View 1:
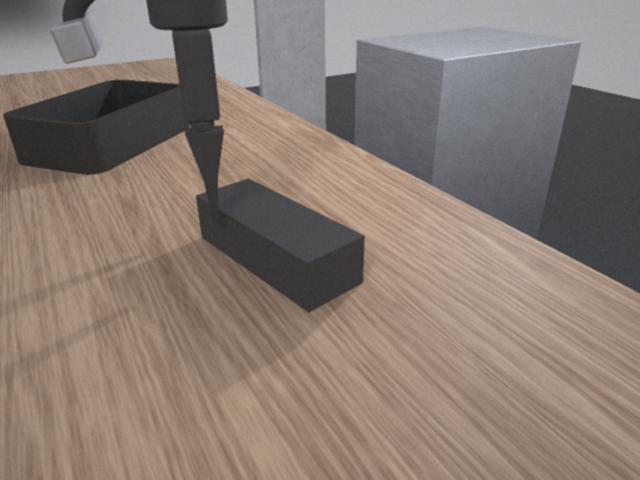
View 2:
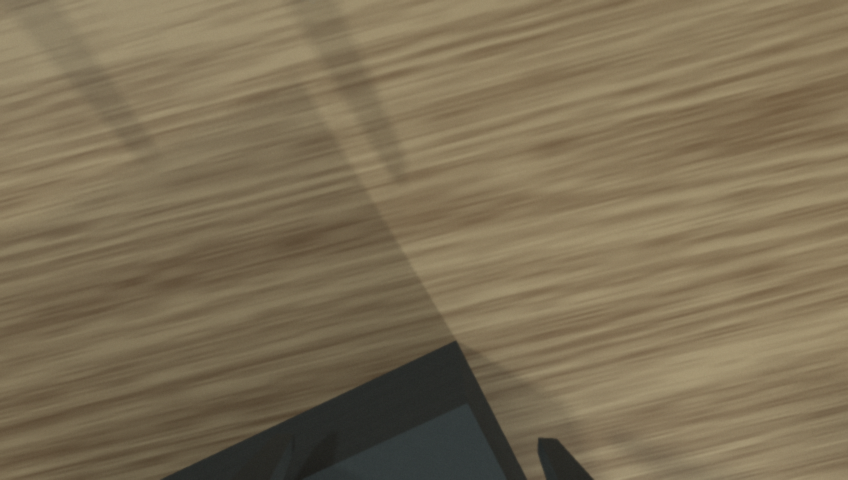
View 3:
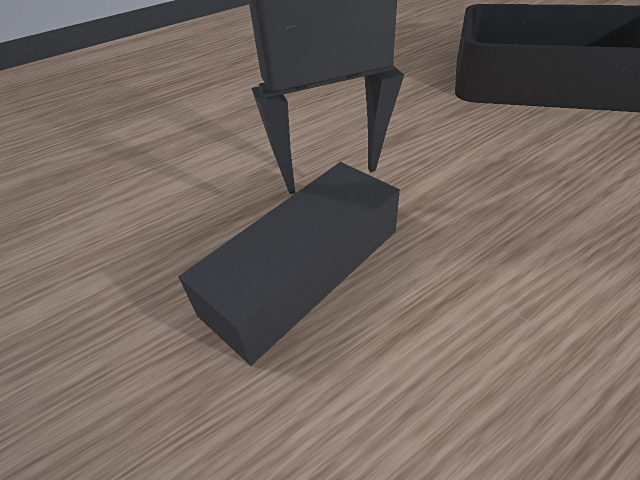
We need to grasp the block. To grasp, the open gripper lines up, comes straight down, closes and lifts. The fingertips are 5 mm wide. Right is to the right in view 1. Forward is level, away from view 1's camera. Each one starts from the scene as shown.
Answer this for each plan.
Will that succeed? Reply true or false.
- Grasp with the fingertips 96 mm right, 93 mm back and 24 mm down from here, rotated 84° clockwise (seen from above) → false
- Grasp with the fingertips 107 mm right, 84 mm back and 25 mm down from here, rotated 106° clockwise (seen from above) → false
